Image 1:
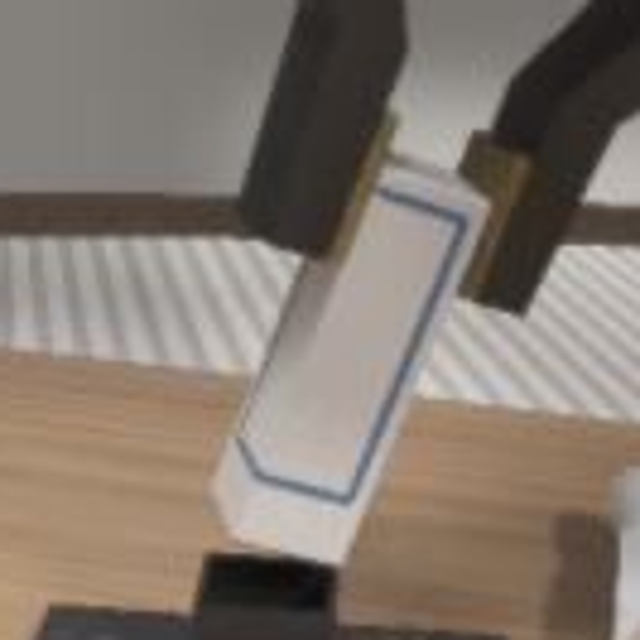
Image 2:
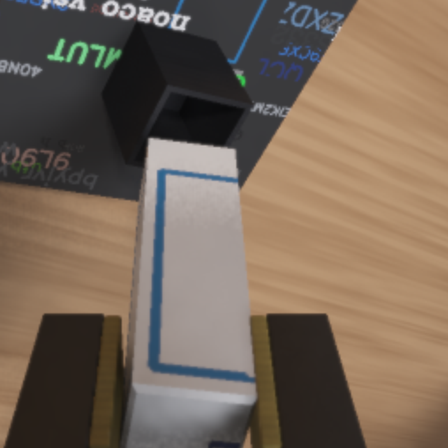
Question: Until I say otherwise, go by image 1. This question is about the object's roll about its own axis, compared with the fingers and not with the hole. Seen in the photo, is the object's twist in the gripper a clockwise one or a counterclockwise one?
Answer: It's a clockwise twist.

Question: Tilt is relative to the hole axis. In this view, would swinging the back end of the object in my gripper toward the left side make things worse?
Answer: No

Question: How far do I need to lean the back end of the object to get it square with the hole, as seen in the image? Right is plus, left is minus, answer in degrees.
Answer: -18°

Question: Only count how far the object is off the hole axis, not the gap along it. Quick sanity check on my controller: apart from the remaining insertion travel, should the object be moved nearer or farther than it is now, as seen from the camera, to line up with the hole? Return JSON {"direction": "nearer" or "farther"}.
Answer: {"direction": "nearer"}

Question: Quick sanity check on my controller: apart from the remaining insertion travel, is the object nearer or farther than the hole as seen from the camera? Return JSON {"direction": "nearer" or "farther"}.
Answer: {"direction": "farther"}

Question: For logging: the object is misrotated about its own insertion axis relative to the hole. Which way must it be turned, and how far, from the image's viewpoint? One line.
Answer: clockwise 17 degrees

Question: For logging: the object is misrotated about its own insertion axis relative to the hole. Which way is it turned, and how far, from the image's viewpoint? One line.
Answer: counterclockwise 17 degrees
